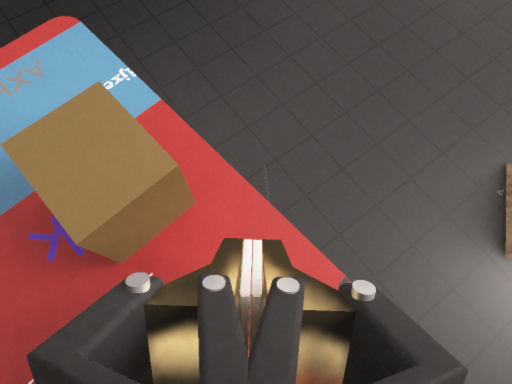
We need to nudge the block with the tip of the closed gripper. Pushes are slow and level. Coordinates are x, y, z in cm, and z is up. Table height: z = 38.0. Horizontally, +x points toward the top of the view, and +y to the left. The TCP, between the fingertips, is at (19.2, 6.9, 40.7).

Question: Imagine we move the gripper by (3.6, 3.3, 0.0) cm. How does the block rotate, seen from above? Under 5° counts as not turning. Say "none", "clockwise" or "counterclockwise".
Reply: counterclockwise
